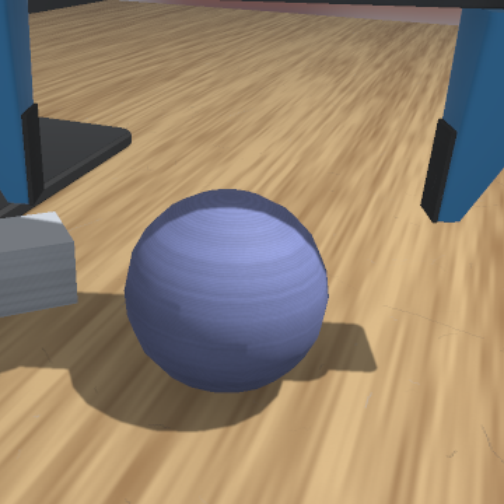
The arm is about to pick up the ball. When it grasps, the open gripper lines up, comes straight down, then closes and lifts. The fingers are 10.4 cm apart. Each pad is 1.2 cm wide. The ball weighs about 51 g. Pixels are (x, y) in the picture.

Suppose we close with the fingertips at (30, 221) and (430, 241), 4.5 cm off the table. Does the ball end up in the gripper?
No.
